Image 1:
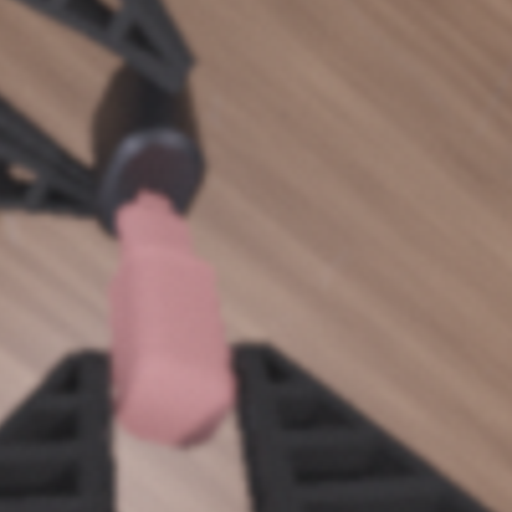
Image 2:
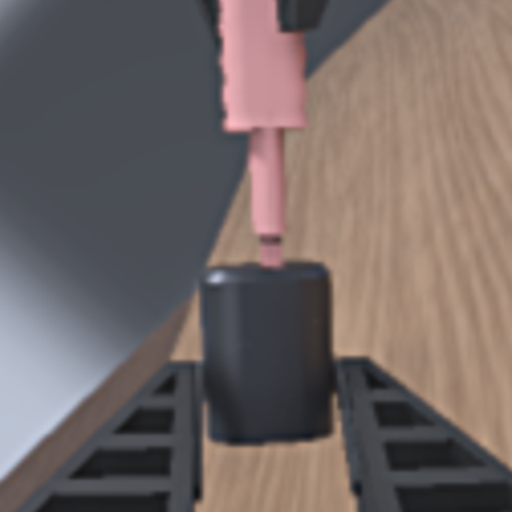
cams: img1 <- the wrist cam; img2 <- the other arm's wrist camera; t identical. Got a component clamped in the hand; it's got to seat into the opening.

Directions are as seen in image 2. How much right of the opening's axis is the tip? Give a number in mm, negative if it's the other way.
0
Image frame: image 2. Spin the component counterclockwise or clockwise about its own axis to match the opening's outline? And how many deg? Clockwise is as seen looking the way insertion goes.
Unclear from this view: probably between 8.0° clockwise and 31.0° counterclockwise. A closer look or another angle would help.
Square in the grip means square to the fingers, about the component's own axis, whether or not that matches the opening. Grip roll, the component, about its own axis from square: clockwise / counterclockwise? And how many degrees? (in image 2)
Hard to tell from this view: somewhere between 28.0° clockwise and 11.0° counterclockwise. I'd look again from closer, or from another side.
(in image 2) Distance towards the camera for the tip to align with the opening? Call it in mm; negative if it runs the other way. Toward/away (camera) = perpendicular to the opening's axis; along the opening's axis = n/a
0
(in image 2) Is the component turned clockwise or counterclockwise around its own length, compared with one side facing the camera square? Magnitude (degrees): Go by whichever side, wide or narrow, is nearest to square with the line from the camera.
Hard to tell from this view: somewhere between 34.0° clockwise and 28.0° counterclockwise. A closer look or another angle would help.
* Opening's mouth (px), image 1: [151, 203]
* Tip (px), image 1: [151, 203]
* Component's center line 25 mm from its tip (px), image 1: [162, 292]
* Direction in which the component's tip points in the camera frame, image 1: [-0.03, -0.64, 0.77]
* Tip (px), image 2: [271, 264]
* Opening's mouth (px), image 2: [271, 265]
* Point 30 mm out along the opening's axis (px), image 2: [264, 95]
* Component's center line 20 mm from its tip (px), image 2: [267, 151]
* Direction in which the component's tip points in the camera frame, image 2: [0.04, 0.98, 0.21]
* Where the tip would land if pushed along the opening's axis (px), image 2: [271, 265]
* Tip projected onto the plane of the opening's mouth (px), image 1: [151, 203]
